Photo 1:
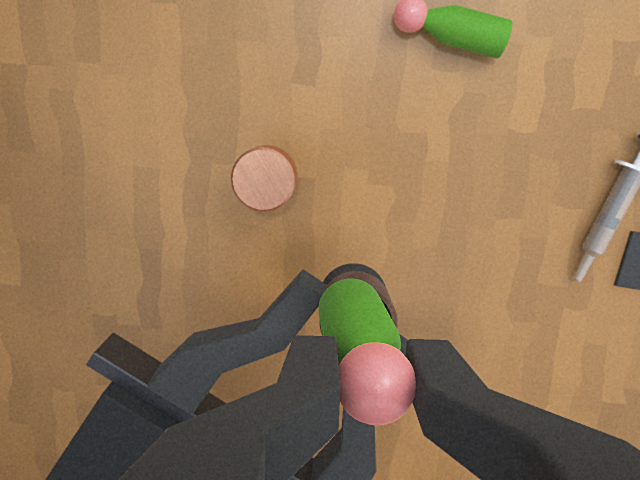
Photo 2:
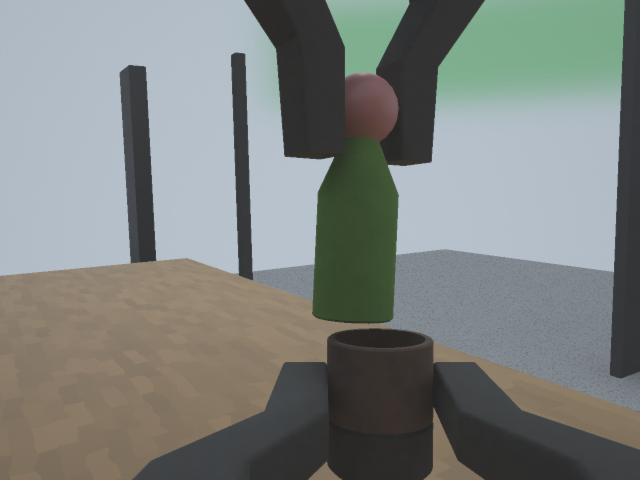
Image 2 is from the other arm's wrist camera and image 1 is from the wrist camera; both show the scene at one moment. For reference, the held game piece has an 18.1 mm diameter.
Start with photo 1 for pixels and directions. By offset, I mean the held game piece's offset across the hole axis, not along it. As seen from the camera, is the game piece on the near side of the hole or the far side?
near
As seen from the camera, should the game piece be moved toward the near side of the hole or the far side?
far
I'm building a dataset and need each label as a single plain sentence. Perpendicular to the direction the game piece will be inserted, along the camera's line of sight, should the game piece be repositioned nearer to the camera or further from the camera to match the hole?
It should be repositioned further from the camera.
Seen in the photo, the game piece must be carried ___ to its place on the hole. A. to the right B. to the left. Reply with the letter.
A
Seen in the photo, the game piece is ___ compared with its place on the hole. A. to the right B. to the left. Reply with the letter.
B
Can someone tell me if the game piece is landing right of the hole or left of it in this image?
It's landing left of it.
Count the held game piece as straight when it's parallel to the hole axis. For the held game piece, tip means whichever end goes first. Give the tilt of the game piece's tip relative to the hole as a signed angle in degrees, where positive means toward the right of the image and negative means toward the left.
-3°
